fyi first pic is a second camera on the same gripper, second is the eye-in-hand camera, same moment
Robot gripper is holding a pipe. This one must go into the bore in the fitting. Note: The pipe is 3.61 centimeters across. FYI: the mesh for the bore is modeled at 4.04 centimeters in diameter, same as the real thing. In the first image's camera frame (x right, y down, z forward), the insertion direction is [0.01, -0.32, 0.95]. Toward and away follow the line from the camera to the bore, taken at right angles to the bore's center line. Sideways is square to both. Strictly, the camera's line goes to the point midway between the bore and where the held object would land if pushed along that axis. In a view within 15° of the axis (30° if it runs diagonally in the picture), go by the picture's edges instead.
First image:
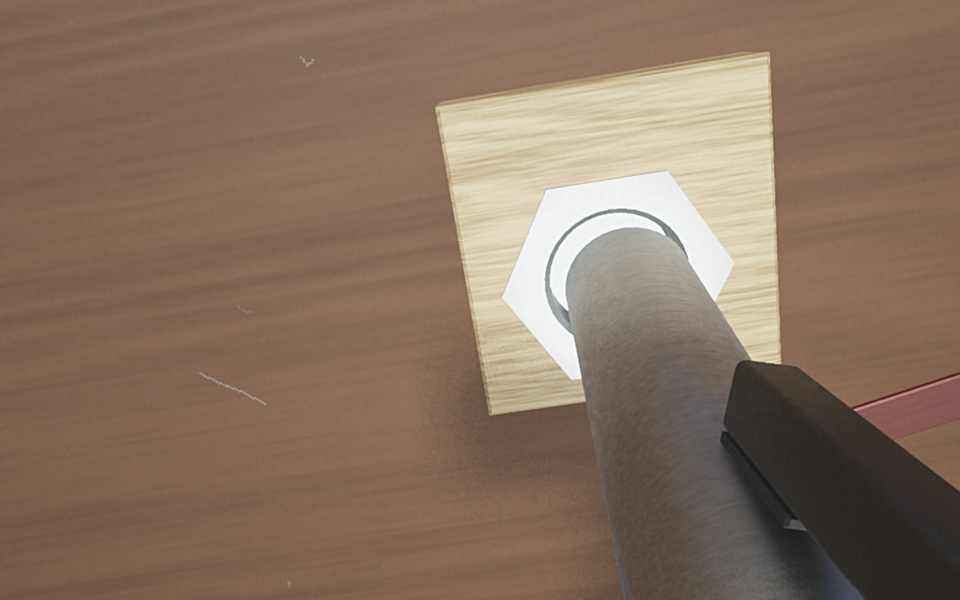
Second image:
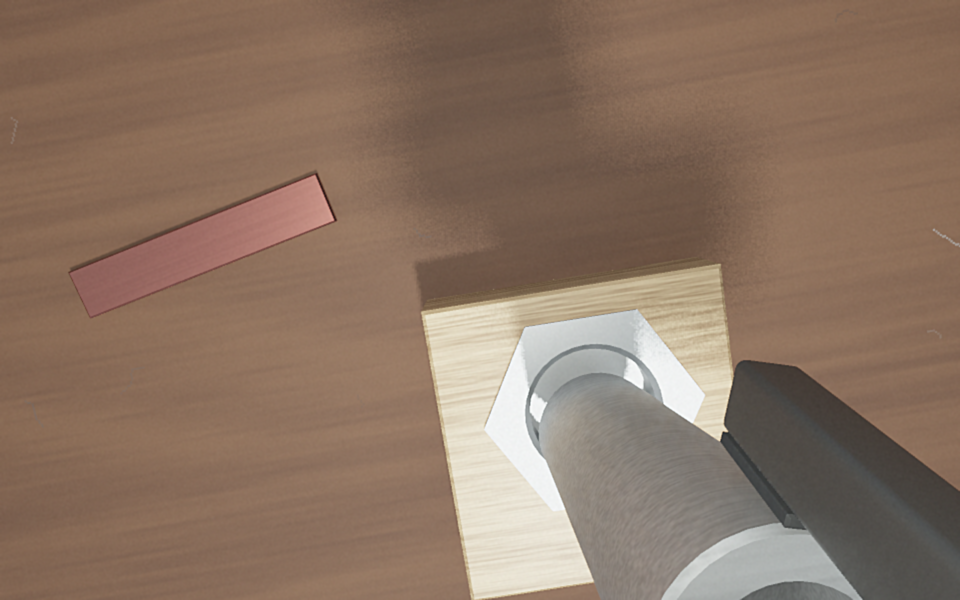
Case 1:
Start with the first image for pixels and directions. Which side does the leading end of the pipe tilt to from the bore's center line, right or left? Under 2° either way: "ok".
Right
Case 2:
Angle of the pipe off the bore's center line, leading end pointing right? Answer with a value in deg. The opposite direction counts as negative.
4
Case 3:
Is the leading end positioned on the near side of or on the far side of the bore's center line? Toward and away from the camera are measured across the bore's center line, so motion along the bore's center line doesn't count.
Near side
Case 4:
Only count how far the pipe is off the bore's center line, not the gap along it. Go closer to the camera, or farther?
Farther.
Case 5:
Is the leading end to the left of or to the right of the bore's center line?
Right
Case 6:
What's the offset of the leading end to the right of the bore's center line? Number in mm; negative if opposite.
2
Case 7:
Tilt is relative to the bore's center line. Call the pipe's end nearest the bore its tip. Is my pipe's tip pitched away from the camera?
No.
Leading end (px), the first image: [628, 287]
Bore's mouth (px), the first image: [617, 280]
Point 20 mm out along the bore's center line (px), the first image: [628, 300]
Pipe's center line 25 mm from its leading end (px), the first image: [643, 325]
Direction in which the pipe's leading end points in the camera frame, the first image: [0.02, -0.42, 0.91]
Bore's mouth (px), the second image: [594, 412]
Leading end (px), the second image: [598, 432]
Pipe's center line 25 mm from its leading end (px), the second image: [614, 452]
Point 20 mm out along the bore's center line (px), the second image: [604, 432]
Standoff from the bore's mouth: 14 mm
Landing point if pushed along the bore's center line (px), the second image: [591, 418]
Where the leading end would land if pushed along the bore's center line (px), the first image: [620, 273]
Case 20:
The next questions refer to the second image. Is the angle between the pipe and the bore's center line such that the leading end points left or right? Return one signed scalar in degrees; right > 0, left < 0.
-3
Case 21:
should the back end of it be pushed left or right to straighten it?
left
